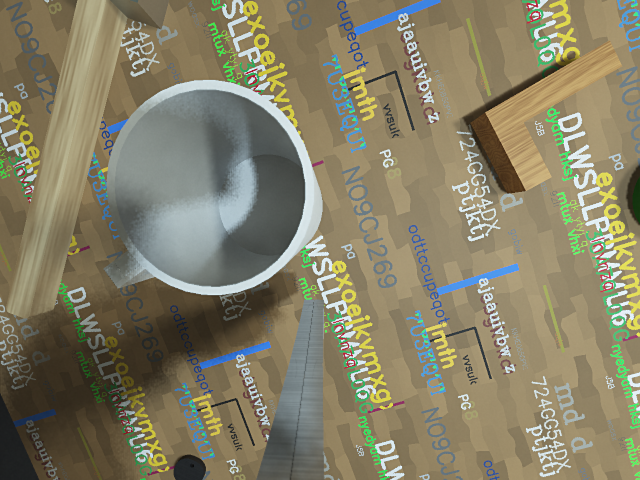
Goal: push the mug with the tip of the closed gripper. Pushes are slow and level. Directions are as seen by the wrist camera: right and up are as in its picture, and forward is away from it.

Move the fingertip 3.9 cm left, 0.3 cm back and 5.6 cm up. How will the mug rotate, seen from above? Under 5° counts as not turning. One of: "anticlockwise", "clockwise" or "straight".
straight
